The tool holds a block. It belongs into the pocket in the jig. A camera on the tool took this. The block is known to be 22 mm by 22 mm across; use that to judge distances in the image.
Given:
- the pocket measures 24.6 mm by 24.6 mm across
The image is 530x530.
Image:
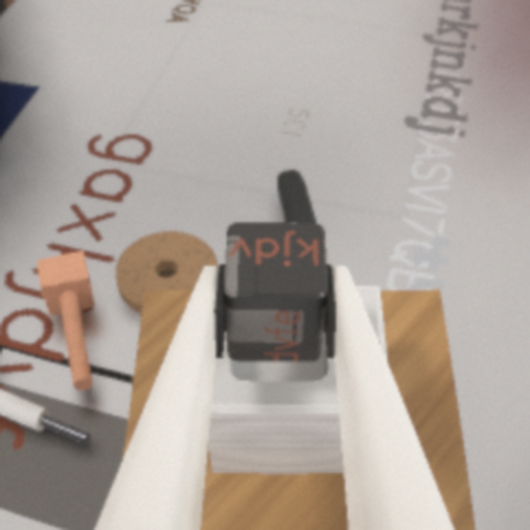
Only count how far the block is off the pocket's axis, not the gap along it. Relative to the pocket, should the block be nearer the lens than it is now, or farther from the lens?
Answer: Farther
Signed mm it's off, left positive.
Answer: 1.2 mm
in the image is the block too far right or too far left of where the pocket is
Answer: too far left
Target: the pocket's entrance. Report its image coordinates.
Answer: (279, 340)
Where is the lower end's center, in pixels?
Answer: (274, 325)
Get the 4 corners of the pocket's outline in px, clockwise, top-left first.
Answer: (232, 303), (325, 303), (329, 380), (229, 380)
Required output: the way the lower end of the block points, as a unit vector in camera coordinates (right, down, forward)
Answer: [-0.01, 0.74, 0.67]
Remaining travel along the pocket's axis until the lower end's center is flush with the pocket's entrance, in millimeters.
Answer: 14.2 mm
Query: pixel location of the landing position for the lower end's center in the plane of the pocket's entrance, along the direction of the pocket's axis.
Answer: (274, 359)
